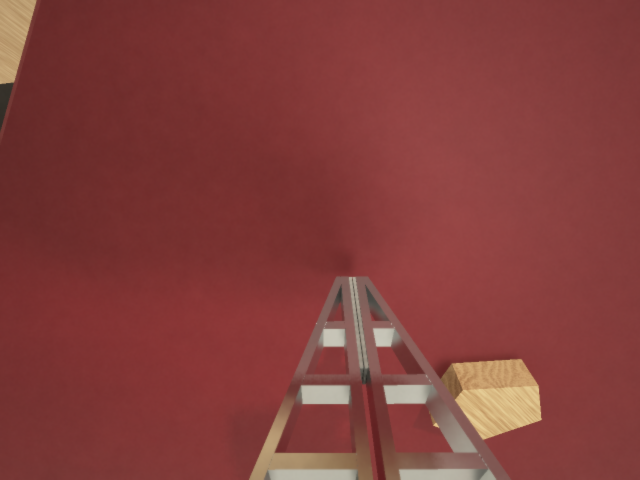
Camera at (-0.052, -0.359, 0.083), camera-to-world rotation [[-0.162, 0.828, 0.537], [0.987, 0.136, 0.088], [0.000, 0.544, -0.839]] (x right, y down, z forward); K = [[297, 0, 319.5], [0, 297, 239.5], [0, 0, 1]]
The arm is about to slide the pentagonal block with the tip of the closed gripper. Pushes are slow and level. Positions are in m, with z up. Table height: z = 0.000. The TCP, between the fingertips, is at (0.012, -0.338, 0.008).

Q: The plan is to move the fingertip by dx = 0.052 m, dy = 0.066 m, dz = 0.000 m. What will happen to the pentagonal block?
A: It slides along with almost no turn.
